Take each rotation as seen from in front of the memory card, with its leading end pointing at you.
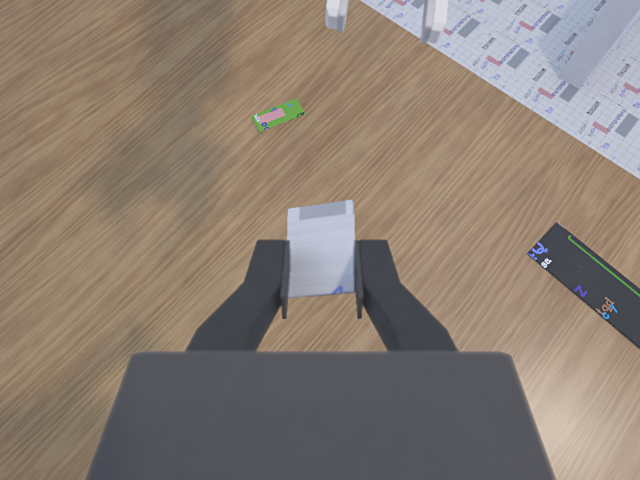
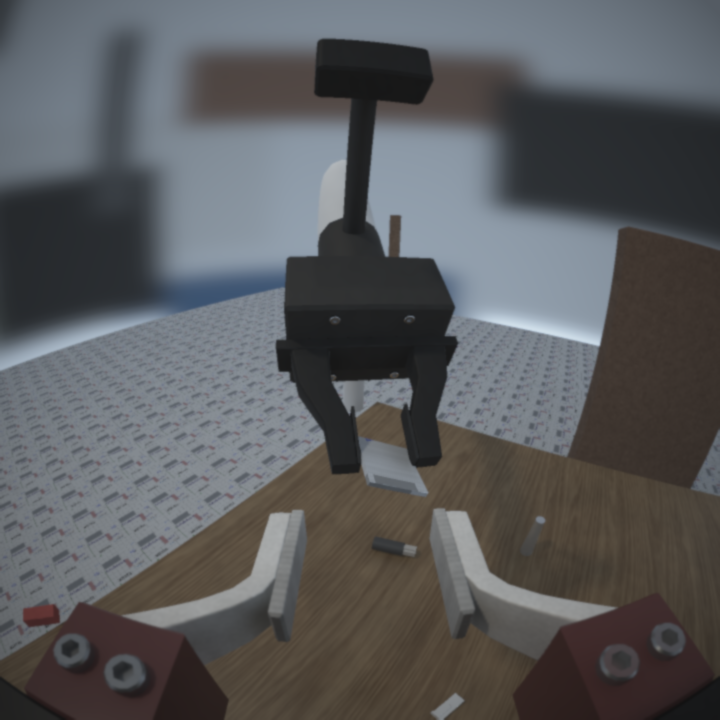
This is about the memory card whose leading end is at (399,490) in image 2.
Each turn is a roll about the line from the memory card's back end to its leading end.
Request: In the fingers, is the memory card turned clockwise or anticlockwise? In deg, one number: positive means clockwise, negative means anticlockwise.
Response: 21

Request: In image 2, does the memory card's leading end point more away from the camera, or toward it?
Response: Toward
